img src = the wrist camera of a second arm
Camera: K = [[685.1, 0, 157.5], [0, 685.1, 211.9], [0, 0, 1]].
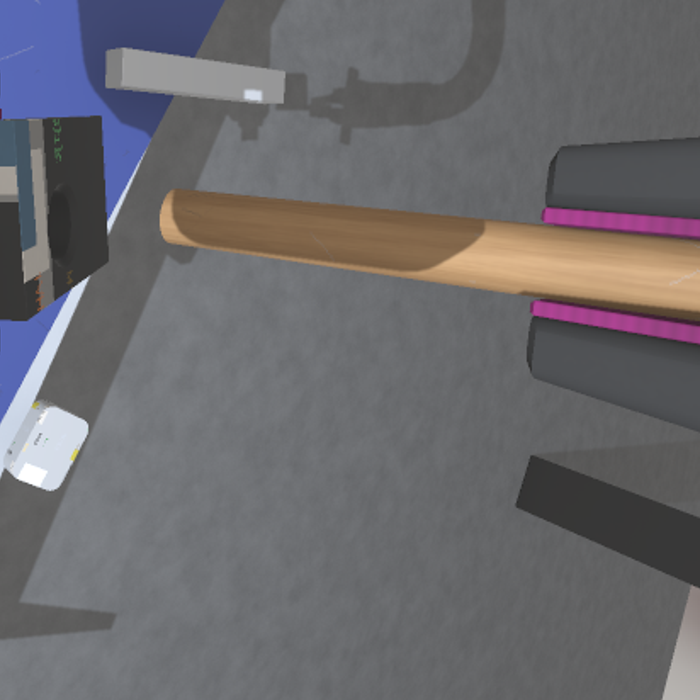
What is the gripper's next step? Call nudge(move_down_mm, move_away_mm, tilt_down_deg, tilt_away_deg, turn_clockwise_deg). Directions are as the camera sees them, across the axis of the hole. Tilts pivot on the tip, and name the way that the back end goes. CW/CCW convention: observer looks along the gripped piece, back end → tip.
nudge(1.3, -7.1, -6, 17, 0)
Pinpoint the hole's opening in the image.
[64, 225]
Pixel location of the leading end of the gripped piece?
[174, 216]
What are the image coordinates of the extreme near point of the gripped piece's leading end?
[160, 214]
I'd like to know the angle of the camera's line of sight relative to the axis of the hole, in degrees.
68
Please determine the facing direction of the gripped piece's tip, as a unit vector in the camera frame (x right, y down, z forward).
[-0.85, -0.10, 0.52]
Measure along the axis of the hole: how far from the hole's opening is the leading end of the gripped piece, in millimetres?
14.2 mm
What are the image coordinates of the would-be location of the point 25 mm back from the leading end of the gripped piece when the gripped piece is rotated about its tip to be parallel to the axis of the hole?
[353, 215]
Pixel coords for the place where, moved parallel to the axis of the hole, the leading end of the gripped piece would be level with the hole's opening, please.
[81, 216]
